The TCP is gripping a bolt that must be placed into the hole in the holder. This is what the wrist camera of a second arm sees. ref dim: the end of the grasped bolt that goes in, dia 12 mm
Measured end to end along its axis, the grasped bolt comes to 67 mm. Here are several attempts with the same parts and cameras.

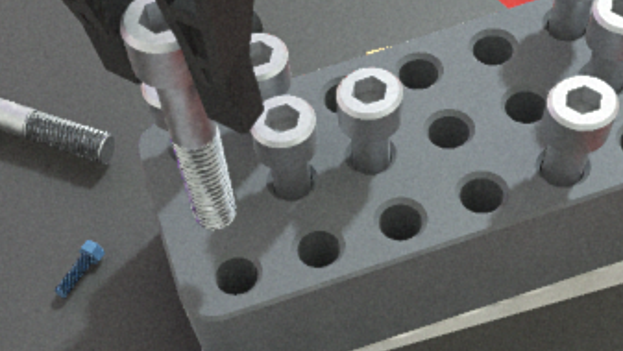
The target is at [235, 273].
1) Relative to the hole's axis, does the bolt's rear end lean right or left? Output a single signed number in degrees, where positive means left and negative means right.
-2
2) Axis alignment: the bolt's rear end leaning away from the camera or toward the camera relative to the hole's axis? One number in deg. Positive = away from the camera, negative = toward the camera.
1
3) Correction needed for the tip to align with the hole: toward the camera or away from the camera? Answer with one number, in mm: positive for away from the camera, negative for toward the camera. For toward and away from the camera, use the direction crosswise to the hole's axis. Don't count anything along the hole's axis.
-8
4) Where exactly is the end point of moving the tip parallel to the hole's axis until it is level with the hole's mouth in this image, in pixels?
[227, 252]

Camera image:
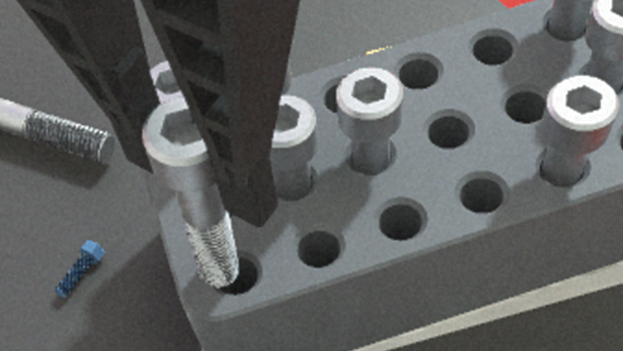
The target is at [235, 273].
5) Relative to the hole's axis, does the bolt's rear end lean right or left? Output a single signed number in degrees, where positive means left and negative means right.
-2
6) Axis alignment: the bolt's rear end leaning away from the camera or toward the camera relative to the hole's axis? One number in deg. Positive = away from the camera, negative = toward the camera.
-4
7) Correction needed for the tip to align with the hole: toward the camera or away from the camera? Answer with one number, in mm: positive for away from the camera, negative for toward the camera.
-2
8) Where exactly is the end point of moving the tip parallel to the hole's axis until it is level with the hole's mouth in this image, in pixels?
[219, 271]

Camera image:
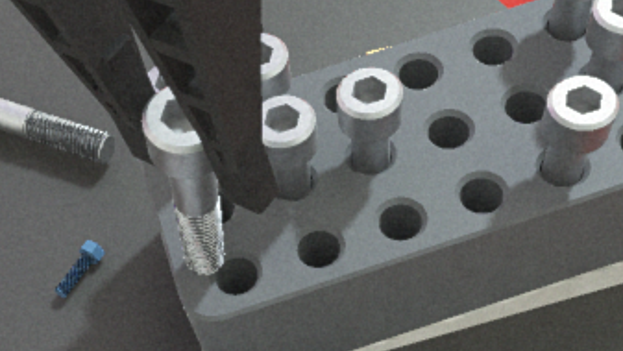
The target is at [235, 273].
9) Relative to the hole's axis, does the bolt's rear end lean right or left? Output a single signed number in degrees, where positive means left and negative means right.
-6
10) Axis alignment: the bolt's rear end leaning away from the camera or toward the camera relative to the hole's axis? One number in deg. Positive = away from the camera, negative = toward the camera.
-6
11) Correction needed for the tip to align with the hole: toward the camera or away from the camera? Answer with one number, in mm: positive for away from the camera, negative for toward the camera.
-7
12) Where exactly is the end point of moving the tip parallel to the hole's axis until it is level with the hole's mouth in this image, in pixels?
[206, 261]

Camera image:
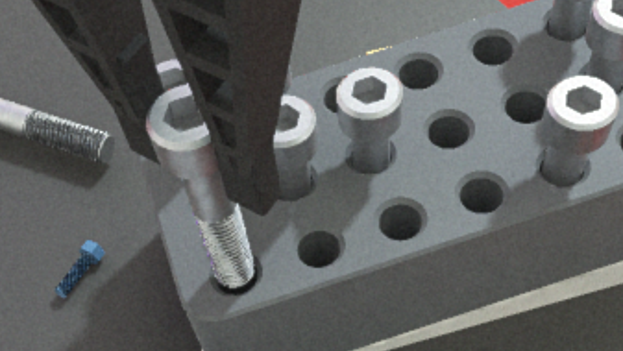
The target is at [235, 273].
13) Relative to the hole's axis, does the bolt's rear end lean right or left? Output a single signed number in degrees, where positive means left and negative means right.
0
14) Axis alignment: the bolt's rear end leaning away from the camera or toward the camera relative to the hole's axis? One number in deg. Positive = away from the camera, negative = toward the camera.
0
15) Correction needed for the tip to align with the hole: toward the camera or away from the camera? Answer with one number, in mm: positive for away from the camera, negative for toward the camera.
0
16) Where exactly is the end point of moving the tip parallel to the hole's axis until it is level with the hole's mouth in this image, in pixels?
[235, 273]

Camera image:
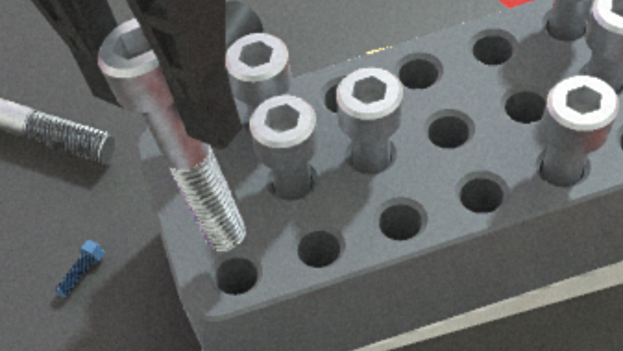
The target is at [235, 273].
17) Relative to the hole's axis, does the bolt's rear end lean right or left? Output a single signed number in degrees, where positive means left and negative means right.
6
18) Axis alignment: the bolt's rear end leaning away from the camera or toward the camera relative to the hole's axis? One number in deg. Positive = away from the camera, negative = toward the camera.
7
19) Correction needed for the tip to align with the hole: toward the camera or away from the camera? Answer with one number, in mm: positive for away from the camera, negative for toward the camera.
-5
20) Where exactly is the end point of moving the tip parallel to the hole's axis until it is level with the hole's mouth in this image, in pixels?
[233, 258]
